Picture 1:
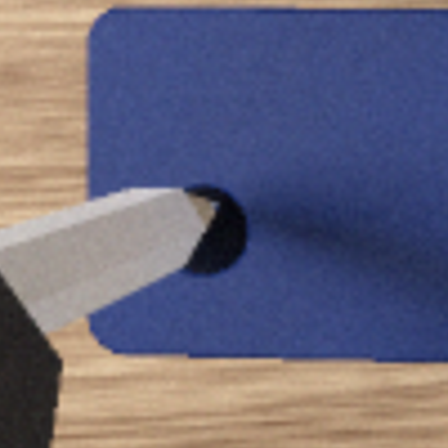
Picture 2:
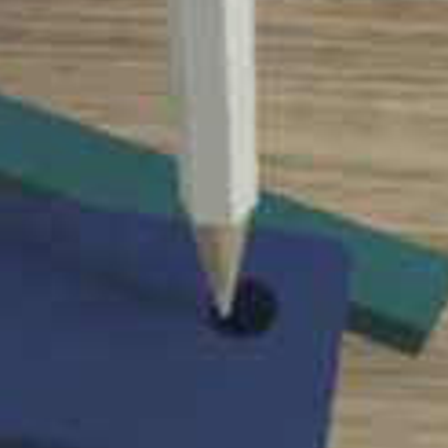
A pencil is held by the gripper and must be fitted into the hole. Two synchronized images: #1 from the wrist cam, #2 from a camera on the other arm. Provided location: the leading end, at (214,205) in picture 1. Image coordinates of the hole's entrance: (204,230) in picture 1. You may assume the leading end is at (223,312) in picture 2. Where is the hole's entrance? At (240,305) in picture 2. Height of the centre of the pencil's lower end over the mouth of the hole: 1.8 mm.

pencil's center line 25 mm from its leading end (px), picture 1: (139,235)
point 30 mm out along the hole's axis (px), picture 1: (86,253)
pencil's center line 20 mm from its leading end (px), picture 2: (218,193)
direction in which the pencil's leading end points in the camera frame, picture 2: [0.07, 0.57, 0.82]
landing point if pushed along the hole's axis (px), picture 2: (223,321)
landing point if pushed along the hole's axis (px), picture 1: (219,204)
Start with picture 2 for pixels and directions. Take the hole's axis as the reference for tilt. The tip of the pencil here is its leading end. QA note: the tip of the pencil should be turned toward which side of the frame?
Left
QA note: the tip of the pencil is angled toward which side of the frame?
Right
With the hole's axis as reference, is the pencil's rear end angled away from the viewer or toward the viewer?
away
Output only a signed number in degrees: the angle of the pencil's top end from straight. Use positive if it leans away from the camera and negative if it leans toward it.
4
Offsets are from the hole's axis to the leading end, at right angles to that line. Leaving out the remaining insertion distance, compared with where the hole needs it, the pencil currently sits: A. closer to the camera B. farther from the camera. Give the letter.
A
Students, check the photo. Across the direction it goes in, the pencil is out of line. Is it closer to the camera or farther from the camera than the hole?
Closer
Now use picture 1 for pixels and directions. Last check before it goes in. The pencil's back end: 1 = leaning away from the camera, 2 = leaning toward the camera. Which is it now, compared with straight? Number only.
2
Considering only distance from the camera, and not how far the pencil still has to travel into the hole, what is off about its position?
It is too close to the camera
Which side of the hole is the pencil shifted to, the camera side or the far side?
The camera side, 2 mm.
